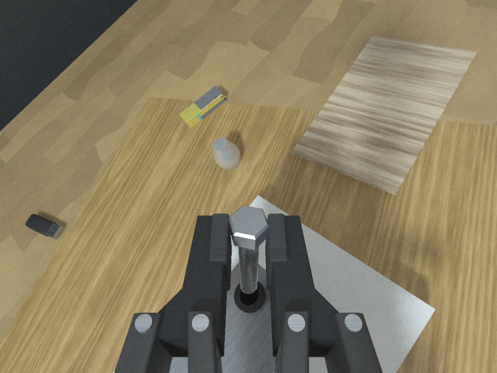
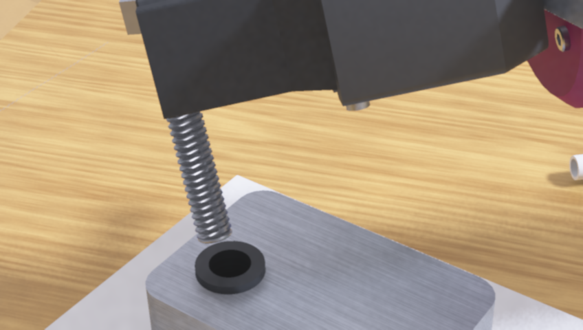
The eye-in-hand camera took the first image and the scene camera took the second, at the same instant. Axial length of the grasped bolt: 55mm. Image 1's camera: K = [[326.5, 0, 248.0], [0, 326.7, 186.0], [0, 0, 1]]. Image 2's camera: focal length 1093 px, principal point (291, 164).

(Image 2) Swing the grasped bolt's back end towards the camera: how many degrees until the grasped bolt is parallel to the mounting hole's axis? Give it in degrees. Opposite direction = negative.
18
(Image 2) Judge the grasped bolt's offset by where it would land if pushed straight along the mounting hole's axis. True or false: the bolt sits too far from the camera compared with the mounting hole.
True
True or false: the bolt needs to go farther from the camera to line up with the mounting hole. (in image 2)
False
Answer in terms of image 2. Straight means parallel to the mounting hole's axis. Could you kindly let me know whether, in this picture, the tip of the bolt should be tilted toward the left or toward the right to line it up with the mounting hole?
The tip should be tilted toward the left.
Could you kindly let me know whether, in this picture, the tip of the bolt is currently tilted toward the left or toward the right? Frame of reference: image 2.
The tip is tilted toward the right.
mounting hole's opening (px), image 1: (249, 295)
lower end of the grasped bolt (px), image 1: (248, 286)
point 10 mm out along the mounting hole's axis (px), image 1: (242, 290)
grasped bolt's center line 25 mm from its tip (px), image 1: (248, 261)
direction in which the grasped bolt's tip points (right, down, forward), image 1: [0.00, 0.63, 0.77]
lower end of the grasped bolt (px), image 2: (215, 236)
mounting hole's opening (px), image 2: (229, 263)
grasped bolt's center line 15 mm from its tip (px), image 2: (198, 172)
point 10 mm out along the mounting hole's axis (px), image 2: (227, 227)
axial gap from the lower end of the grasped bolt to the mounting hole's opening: 6.3 mm
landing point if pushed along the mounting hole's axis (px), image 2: (217, 258)
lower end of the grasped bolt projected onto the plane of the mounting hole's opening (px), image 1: (252, 289)
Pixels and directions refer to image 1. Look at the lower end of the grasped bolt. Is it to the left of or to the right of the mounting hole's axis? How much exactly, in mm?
1.9 mm right
